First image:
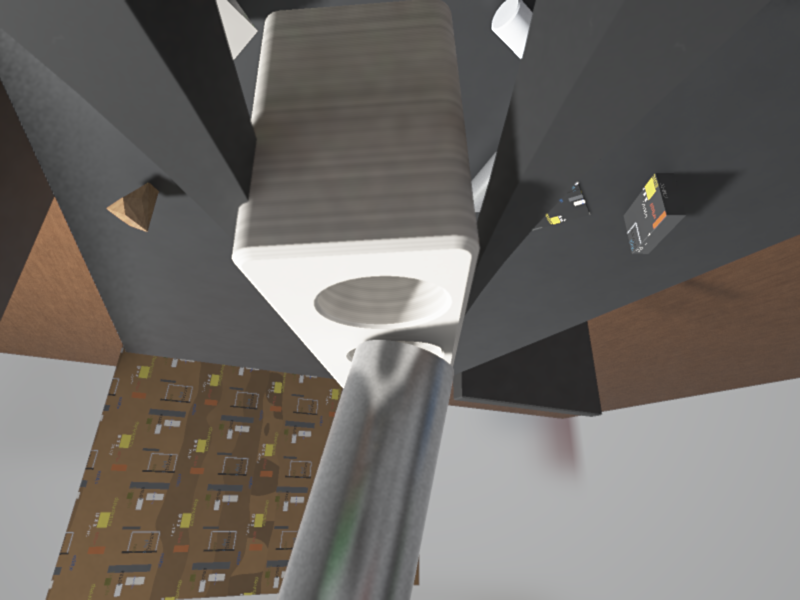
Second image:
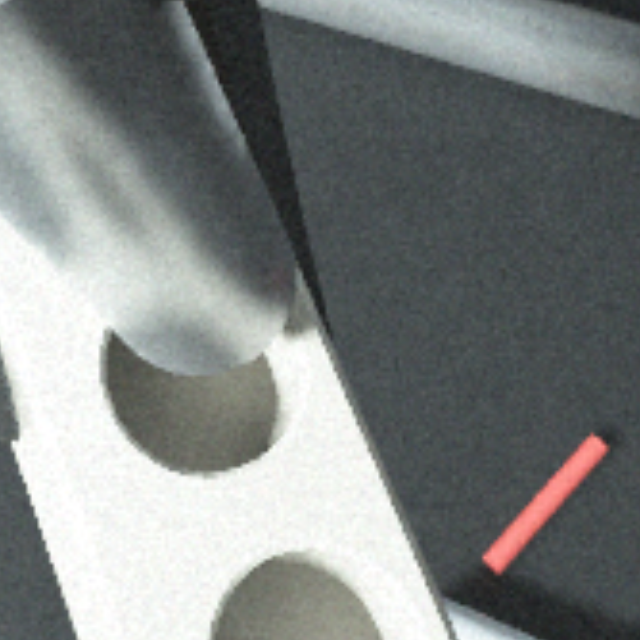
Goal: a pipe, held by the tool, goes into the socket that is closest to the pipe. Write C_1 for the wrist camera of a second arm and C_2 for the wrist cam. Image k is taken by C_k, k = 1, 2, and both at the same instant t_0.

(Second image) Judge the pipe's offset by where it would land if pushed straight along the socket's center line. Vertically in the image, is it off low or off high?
High
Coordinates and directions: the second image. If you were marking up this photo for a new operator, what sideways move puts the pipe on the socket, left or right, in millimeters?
Right, 1 mm
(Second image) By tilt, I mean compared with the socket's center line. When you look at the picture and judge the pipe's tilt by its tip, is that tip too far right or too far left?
The tip is too far right.
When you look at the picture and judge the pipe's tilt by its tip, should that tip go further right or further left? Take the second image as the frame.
The tip should go further left.
